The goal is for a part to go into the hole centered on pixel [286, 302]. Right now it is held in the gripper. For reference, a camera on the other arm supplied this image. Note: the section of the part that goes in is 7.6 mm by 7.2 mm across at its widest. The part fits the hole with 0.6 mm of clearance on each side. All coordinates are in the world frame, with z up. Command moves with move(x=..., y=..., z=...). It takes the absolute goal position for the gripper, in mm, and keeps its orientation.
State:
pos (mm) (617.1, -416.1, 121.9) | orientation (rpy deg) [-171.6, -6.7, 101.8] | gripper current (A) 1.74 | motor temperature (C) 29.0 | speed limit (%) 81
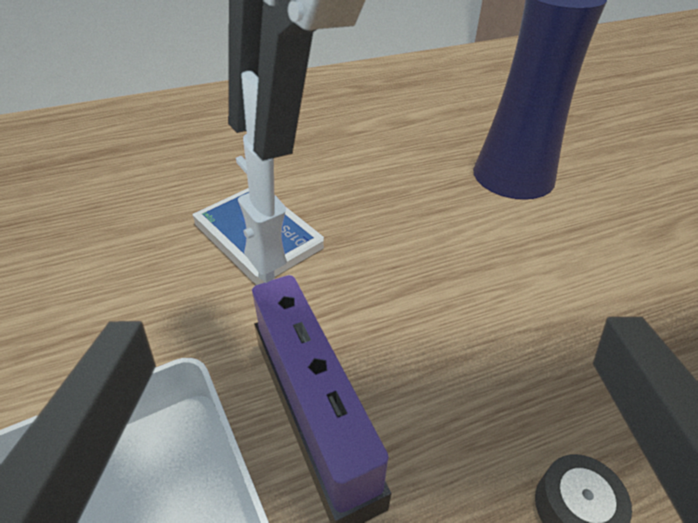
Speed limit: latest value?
81%

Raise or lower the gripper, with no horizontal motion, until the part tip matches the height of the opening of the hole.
move(x=617.1, y=-416.1, z=98.6)

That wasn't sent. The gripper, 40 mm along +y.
move(x=617.1, y=-376.1, z=121.9)
